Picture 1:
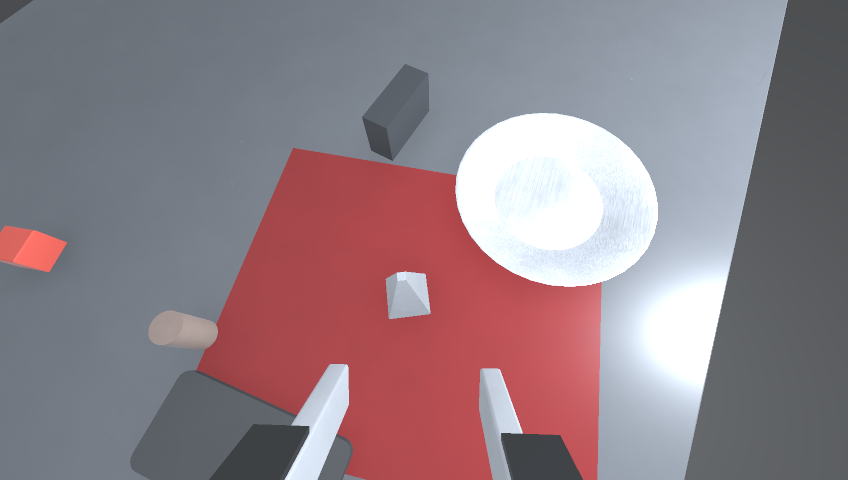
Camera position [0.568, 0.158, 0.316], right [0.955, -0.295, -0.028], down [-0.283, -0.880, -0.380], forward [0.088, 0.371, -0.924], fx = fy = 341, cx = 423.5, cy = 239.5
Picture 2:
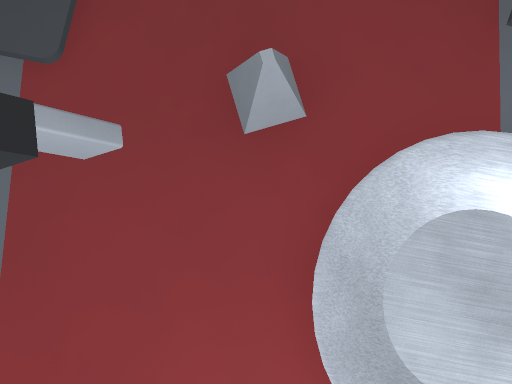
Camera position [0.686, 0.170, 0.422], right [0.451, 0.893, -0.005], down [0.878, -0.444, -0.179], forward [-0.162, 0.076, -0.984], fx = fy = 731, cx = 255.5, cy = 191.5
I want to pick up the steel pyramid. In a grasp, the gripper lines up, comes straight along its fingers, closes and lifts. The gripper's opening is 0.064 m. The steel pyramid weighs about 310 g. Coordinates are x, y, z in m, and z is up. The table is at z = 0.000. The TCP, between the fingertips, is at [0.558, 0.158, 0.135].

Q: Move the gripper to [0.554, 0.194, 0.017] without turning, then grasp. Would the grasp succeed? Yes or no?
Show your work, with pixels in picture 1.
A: Open fingertips: [367, 341] and [442, 343]
Their height above the table: 0.017 m
Way in: clear.
Between the pads: nothing. They close 0.025 m short of it.
Answer: No

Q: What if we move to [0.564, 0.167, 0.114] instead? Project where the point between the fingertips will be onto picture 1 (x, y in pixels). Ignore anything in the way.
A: [421, 365]

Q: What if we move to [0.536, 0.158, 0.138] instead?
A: [369, 402]
